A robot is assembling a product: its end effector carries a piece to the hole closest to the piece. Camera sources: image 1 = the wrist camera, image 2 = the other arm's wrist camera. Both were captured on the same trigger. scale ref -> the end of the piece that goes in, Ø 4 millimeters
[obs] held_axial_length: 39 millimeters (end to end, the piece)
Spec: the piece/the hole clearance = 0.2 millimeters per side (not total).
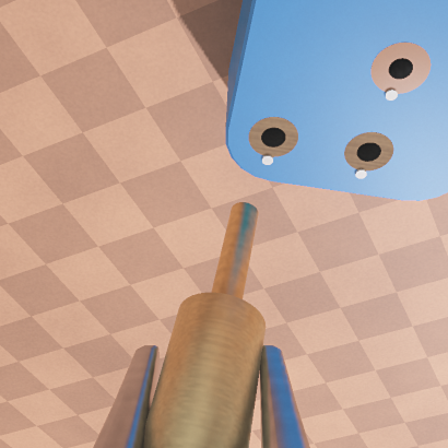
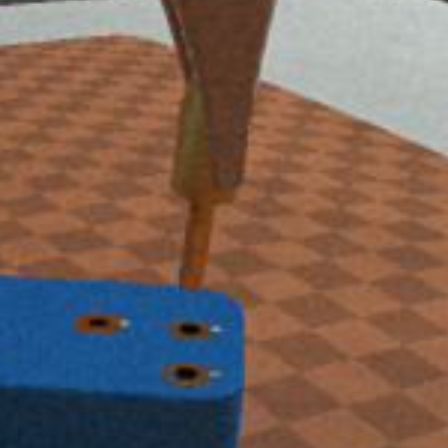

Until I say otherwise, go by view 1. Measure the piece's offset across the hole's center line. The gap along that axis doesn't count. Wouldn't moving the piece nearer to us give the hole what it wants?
No
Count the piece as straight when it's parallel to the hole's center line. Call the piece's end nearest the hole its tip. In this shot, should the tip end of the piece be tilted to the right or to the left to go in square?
It should be tilted to the left.
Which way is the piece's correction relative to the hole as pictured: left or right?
Right
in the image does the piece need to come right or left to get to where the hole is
right
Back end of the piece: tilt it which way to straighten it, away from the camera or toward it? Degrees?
Toward the camera, 3°
